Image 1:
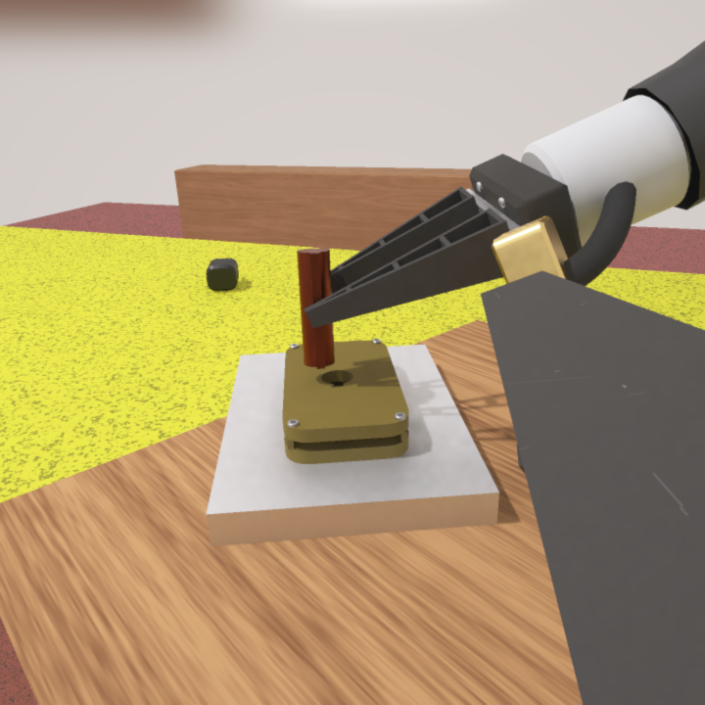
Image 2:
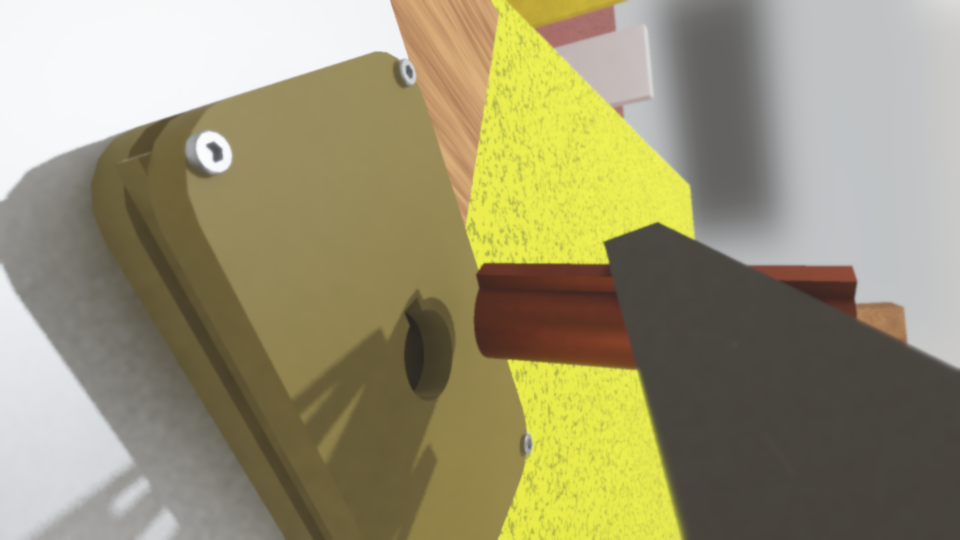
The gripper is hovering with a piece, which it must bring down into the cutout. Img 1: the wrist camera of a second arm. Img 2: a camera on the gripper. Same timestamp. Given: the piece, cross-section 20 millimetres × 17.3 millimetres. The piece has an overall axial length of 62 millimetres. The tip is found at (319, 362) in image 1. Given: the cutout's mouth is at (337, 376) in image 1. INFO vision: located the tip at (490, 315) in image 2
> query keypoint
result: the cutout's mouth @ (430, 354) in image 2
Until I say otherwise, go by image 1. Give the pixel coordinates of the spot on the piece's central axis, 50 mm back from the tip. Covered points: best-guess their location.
(314, 272)
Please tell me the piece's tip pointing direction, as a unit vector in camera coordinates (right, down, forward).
[0.04, 0.96, 0.29]
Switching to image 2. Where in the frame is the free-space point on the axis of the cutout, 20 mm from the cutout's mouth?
(522, 352)
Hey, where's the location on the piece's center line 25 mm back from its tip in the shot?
(614, 321)
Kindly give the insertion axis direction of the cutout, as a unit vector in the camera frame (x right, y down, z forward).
[-0.89, 0.08, 0.44]
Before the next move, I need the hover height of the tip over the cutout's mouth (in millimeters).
10.7 mm
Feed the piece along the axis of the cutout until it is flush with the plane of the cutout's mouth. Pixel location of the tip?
(445, 318)
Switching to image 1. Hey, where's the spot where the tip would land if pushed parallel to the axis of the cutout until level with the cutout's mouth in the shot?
(320, 379)
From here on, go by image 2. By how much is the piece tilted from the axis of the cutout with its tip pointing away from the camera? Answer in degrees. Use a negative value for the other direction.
-3
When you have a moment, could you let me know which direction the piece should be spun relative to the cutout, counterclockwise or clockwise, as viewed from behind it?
Clockwise
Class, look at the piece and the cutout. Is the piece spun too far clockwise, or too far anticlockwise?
anticlockwise
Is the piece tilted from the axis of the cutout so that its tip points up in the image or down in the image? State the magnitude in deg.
Up, 5°
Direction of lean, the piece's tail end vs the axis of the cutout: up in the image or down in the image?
Down
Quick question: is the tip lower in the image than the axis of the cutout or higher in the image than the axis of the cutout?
Higher
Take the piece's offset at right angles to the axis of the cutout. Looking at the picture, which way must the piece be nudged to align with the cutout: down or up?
Down
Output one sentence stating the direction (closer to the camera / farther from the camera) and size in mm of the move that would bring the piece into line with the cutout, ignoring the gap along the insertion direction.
Move it 6.7 mm closer to the camera.
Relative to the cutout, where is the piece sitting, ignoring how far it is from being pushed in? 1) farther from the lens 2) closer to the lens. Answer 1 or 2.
1
